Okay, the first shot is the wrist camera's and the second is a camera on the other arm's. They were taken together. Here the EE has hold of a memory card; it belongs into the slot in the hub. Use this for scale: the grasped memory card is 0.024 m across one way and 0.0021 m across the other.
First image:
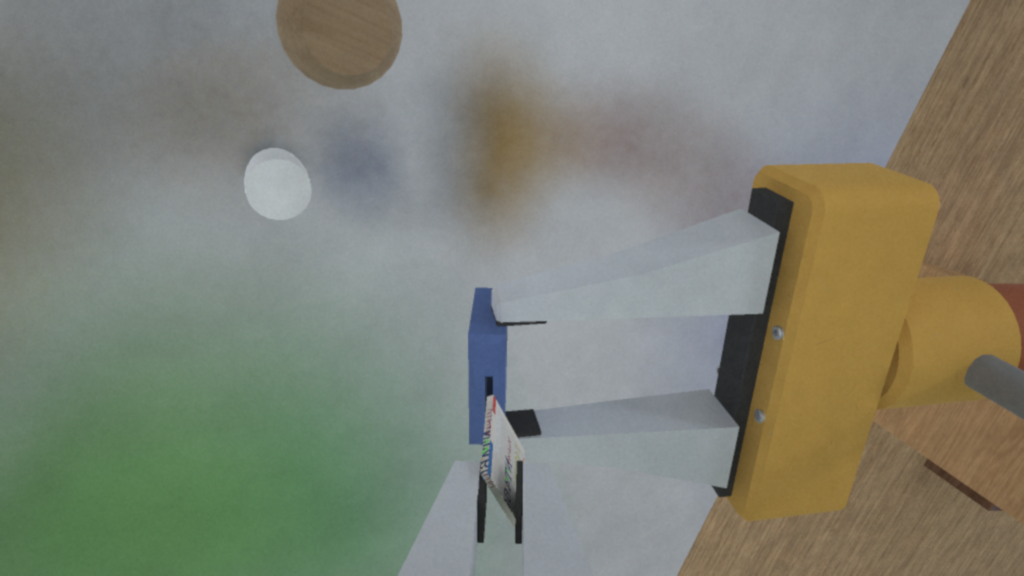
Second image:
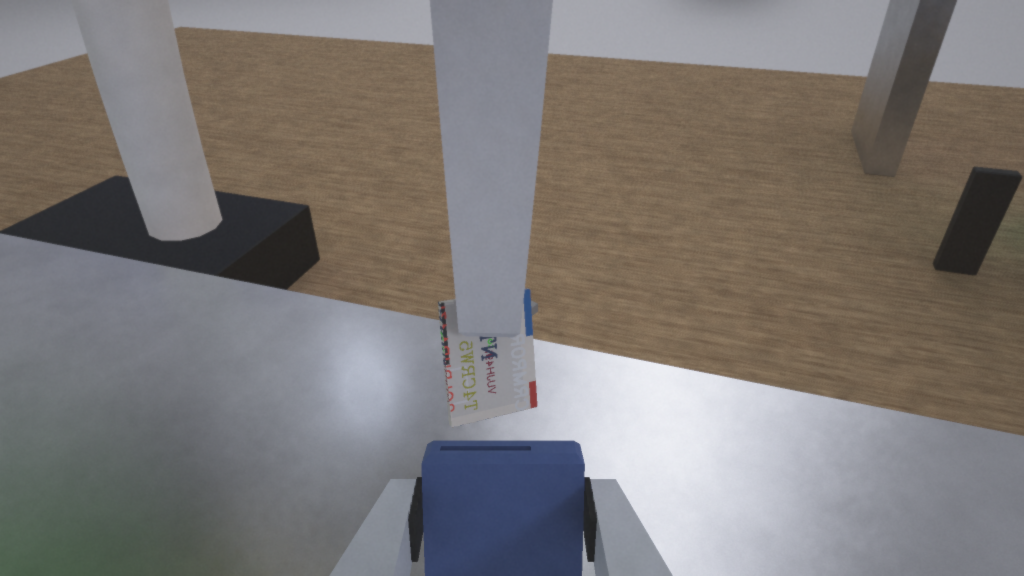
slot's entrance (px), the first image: [488, 407]
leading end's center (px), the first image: [506, 423]
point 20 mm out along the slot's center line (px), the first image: [485, 447]
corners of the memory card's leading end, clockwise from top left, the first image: [487, 396], [493, 394], [524, 449], [518, 451]
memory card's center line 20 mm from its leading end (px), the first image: [504, 470]
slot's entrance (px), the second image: [485, 448]
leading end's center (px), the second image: [494, 415]
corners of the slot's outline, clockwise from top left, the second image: [441, 446], [530, 446], [530, 450], [440, 450]
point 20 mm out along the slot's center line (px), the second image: [485, 378]
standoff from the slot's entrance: 11.8 mm
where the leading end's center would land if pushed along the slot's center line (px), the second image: [494, 458]
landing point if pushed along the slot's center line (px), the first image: [507, 401]
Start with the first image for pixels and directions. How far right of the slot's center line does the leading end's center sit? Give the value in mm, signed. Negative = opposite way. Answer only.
5.8
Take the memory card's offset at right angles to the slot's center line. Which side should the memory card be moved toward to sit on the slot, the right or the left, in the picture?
left
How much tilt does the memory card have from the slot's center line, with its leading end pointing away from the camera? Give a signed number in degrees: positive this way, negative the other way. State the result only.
-3.9
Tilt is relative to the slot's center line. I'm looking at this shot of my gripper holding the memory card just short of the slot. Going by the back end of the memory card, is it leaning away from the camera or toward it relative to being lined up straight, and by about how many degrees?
Away from the camera, 3.9°
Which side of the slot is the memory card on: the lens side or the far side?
the lens side
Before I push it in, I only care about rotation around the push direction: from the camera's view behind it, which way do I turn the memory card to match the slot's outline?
Clockwise
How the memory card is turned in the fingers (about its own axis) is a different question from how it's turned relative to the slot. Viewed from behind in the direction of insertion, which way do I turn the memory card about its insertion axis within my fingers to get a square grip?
Clockwise
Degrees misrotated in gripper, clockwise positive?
-24.7°
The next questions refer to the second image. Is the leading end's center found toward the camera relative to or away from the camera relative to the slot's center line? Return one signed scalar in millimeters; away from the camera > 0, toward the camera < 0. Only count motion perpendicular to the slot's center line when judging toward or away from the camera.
-6.0
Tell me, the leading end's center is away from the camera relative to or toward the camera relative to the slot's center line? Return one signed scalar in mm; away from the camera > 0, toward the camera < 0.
-6.0
